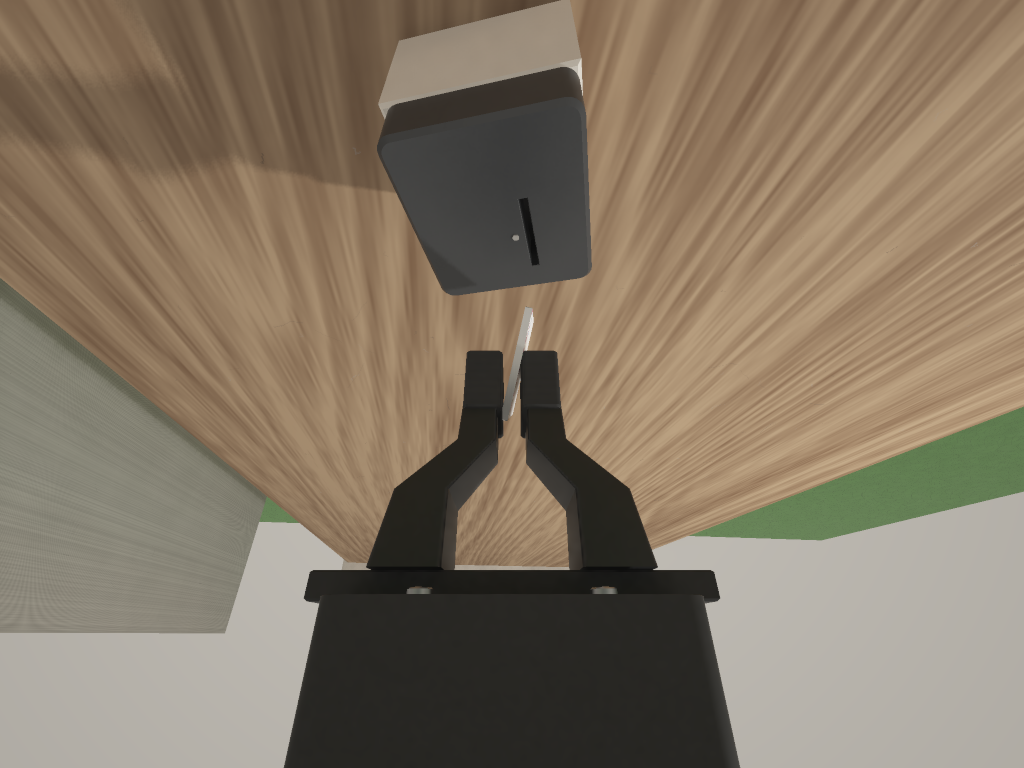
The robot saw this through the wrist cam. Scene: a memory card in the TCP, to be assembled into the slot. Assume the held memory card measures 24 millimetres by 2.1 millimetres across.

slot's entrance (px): [529, 234]
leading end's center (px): [529, 314]
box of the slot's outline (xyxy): [518, 198, 539, 265]
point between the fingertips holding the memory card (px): [512, 370]
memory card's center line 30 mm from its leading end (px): [508, 410]
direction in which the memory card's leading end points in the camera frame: [0.22, -0.98, -0.01]
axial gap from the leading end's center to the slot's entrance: 19.3 mm
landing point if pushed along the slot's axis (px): [528, 269]
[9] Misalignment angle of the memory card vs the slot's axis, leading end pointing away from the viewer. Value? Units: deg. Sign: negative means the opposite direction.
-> -31
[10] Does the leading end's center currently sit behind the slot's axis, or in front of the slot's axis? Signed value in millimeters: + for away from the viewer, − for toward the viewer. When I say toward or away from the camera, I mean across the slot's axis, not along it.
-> 13.7
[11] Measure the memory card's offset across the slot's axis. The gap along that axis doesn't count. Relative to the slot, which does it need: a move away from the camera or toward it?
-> toward
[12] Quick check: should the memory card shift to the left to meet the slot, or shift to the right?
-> It should shift to the right.
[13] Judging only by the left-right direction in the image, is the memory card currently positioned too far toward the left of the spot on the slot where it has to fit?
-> Yes
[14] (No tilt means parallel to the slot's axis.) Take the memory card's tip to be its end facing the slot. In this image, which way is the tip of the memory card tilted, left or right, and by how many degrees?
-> Right, 15 degrees
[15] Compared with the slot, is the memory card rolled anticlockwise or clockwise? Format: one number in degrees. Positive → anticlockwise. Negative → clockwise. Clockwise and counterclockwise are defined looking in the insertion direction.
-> -11
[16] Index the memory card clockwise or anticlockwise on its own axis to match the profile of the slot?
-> anticlockwise
